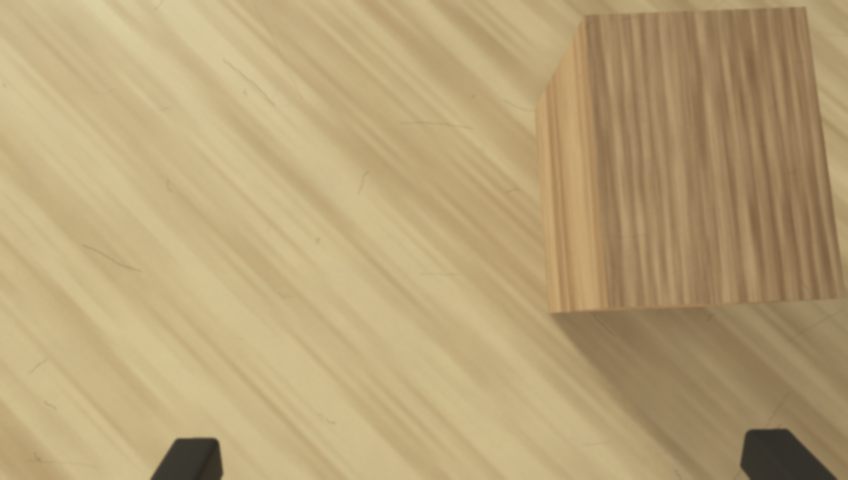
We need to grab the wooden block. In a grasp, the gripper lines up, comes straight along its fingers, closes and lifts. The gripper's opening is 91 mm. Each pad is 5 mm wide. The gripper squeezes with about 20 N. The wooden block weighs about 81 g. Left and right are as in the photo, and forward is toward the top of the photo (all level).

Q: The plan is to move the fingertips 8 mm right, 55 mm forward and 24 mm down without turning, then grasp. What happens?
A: A finger hits the wooden block on the way in.
